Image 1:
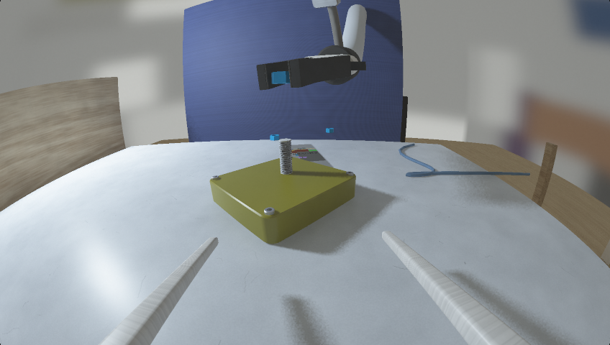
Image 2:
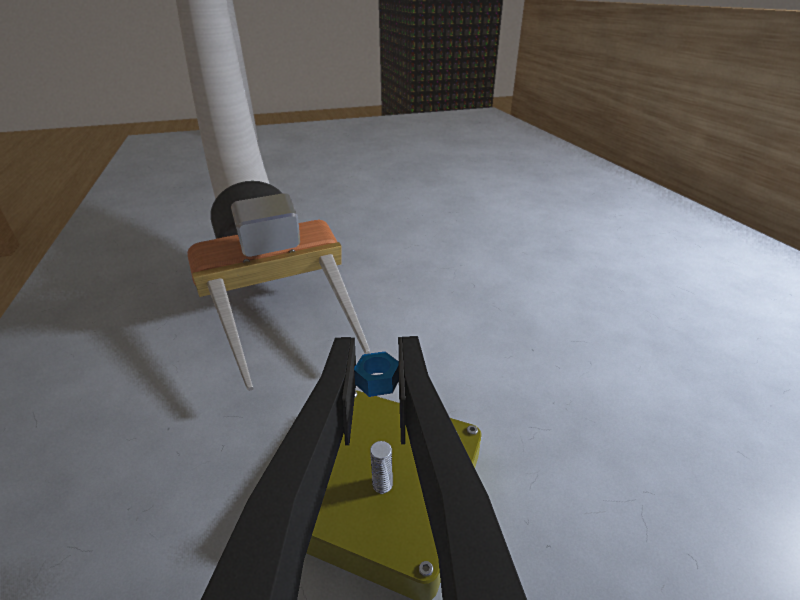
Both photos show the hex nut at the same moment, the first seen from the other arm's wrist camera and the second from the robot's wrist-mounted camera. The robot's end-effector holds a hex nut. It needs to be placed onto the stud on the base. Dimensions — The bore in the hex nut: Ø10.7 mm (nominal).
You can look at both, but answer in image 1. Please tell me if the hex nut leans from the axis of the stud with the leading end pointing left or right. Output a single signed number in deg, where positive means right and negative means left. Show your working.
Leading end at [283, 83]
10 mm back along its center line: [282, 70]
If it were straight, that would be at [282, 70]
The difference has a component of 0.1 px right
At about 1.37 px/mm, that's 0.1 / 1.37 = 0.1 mm
Its top leans asin(0.1 / 10) = 1° that way, so its leading end points left
Answer: -1

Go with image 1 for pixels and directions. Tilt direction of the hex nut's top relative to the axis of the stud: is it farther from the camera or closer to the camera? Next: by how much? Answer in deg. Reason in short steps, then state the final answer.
If it were straight, the hex nut would be seen about 94° from end-on
It's seen about 91° from end-on
Its top leans 94 - 91 = 3° closer to the camera, so its leading end points farther from the camera
Answer: 3° closer
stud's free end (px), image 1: [285, 139]
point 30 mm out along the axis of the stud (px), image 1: [283, 100]
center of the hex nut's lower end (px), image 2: [377, 381]
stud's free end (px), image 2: [380, 449]
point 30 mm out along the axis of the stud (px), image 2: [378, 403]
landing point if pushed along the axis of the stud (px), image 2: [381, 449]
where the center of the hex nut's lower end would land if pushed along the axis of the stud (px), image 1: [284, 139]

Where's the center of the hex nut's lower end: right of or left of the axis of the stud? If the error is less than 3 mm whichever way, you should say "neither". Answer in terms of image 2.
neither
